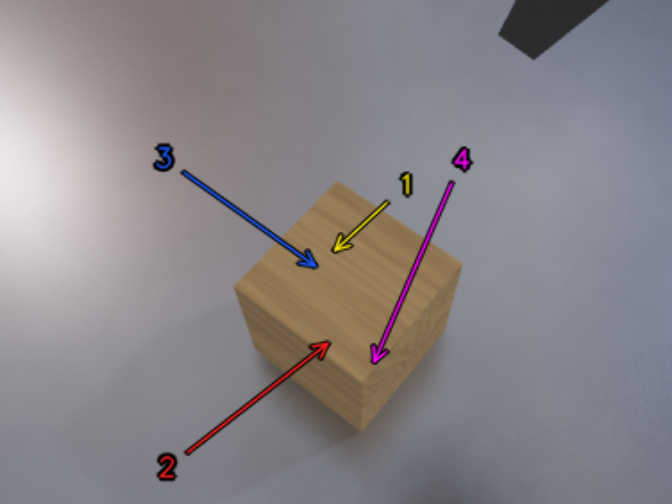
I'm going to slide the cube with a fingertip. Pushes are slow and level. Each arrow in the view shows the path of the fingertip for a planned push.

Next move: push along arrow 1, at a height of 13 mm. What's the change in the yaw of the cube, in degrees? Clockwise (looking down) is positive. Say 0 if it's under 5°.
-9
